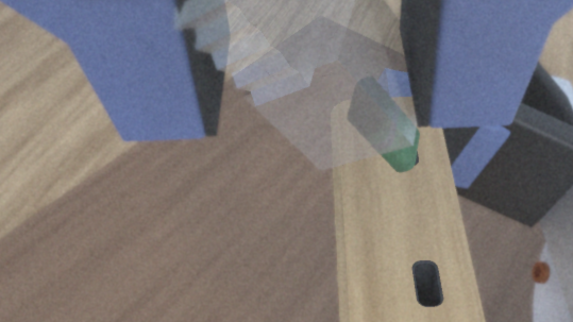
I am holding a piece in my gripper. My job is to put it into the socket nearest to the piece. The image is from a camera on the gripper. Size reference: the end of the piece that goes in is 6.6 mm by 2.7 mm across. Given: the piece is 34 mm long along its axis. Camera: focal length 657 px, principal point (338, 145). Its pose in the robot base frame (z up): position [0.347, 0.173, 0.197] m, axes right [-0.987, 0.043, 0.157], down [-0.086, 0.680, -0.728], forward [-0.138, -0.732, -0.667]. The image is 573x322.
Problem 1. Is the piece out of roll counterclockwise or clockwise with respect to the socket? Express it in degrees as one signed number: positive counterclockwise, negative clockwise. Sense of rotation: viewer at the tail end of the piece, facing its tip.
-17
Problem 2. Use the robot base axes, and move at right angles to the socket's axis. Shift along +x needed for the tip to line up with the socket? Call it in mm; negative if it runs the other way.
-2.8
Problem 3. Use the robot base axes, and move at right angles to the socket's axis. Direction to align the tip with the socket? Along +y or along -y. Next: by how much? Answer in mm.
6.4 mm +y
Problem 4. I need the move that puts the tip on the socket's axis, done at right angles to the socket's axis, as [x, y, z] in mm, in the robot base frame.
[-2.8, 6.4, 0.3]
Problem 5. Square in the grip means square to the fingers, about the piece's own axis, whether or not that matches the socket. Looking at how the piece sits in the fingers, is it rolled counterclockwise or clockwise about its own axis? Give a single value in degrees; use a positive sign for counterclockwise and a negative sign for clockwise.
-17
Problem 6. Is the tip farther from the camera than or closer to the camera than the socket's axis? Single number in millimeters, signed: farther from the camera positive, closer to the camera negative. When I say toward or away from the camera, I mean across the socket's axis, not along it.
5.7
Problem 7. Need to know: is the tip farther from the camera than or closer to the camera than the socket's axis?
Farther
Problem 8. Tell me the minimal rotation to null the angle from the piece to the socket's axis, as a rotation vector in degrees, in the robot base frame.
[-2, -34, 1]
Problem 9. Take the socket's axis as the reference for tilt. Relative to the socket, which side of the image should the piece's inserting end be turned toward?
Left
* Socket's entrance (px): (427, 282)
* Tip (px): (408, 151)
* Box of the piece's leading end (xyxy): [395, 128, 421, 175]
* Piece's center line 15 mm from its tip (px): (337, 72)
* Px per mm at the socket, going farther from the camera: 6.2
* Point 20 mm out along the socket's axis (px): (440, 184)
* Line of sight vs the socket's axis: 34°
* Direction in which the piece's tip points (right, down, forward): [0.58, 0.59, 0.56]
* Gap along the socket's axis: 19.1 mm
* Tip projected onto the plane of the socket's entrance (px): (401, 245)
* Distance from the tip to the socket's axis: 7.0 mm
